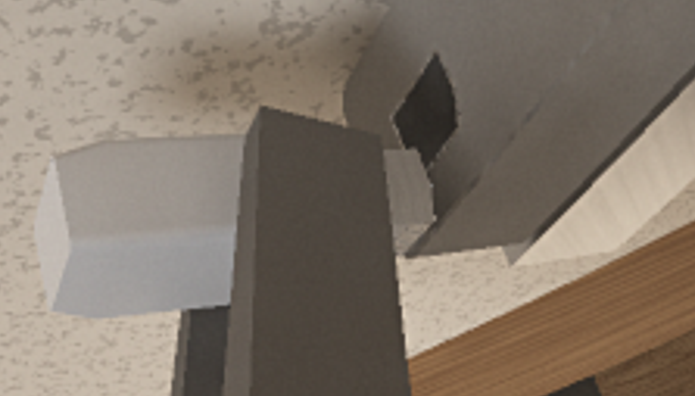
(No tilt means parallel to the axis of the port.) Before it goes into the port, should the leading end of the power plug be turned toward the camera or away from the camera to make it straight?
toward
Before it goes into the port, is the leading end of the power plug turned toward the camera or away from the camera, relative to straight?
away
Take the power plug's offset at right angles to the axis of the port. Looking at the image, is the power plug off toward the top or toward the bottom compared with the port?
It's off toward the bottom of the image.
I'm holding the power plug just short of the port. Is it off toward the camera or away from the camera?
It's off away from the camera.
